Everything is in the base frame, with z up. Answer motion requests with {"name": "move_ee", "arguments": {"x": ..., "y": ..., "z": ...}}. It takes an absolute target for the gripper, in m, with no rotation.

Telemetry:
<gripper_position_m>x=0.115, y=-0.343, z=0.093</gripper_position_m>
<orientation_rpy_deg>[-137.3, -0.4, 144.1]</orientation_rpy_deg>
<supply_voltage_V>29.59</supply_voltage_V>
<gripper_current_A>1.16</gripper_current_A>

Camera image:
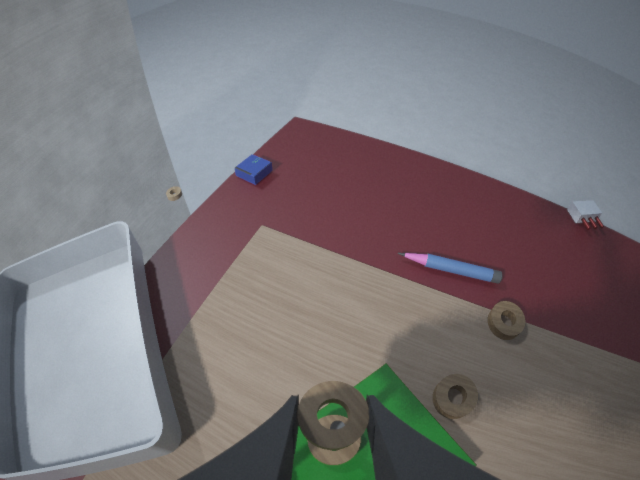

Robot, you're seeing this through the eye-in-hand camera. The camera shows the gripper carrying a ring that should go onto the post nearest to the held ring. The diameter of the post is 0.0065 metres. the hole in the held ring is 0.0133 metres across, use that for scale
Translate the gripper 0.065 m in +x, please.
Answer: {"name": "move_ee", "arguments": {"x": 0.180, "y": -0.343, "z": 0.093}}
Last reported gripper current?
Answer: 1.16 A
